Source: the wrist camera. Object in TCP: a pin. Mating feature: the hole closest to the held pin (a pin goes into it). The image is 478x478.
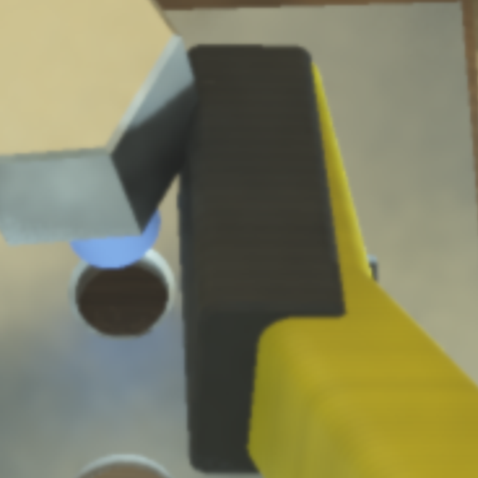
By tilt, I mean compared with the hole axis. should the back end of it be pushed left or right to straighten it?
right

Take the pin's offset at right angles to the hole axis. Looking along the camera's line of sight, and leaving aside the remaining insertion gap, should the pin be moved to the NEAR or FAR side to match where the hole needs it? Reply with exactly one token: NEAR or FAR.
NEAR

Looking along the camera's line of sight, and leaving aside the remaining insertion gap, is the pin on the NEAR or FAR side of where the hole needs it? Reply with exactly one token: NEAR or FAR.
FAR
